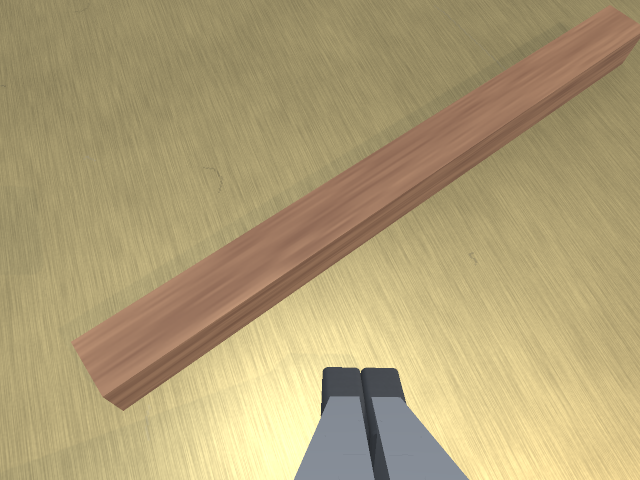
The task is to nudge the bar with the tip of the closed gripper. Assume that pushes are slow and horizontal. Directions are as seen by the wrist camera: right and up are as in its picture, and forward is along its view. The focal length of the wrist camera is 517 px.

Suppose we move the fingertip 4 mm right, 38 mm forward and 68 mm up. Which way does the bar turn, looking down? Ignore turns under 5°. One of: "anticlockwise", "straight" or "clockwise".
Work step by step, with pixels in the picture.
The push goes from (358, 393) to (362, 160).
In the picture, it goes mostly up.
The center of mass is at (412, 169).
The push's line passes left of the center of mass.
Pushing up, left of the center of mass, turns it clockwise.
Answer: clockwise
